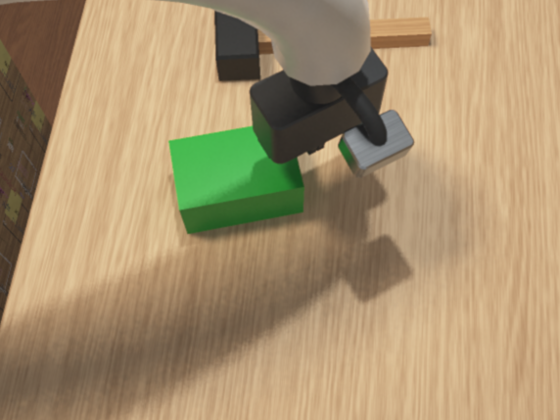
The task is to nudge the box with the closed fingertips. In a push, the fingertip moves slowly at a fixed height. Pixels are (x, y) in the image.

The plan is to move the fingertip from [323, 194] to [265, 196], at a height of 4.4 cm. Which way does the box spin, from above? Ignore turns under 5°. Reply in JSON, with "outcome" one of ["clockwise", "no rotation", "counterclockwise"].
{"outcome": "clockwise"}
